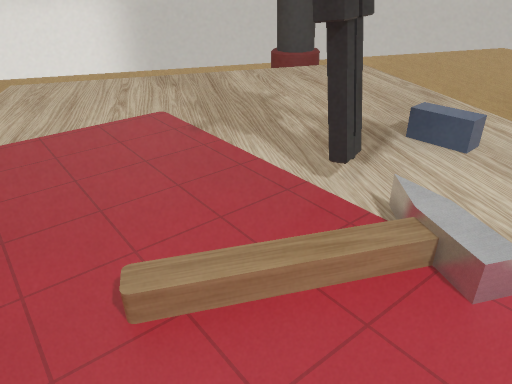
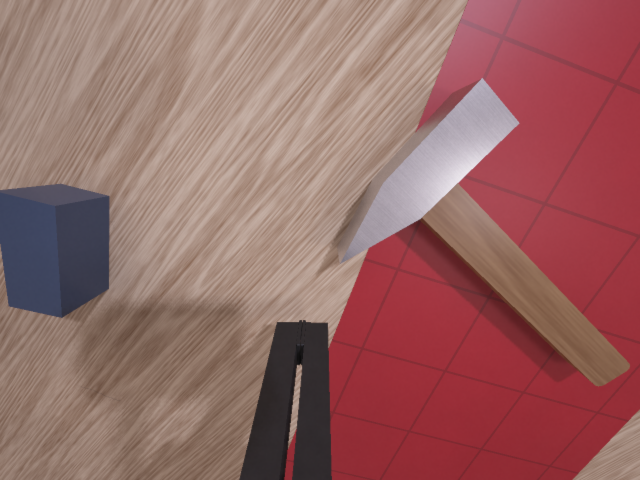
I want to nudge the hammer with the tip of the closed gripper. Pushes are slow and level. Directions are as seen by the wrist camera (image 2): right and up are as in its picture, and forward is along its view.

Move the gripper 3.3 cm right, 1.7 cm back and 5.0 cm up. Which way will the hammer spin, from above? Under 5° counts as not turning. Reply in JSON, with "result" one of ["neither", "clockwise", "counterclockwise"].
{"result": "clockwise"}
